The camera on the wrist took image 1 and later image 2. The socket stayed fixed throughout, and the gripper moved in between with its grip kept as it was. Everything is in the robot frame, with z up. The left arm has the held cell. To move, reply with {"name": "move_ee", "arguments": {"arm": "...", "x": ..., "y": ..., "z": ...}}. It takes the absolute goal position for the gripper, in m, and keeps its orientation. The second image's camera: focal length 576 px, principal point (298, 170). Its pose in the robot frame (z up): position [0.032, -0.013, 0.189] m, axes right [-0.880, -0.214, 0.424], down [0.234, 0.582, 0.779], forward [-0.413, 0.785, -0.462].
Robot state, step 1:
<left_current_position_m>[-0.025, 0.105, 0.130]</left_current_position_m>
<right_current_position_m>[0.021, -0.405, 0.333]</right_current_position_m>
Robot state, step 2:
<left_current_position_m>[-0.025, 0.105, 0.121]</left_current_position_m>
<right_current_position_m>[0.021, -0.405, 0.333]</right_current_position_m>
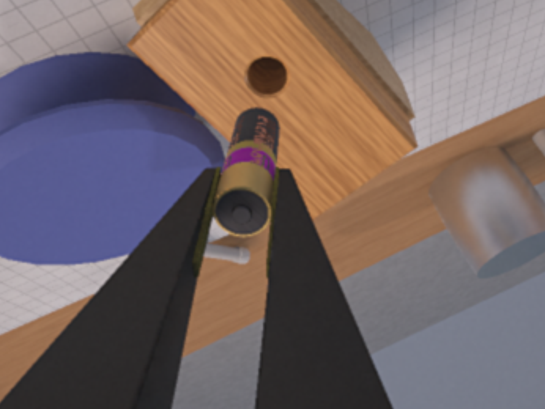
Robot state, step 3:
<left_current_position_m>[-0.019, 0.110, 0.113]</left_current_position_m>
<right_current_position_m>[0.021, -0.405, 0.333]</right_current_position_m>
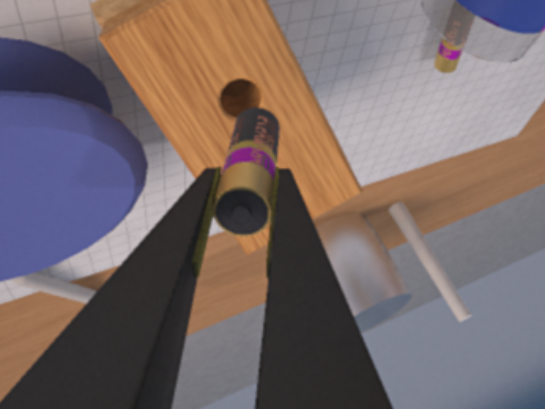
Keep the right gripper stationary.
{"name": "move_ee", "arguments": {"arm": "right", "x": 0.021, "y": -0.405, "z": 0.333}}
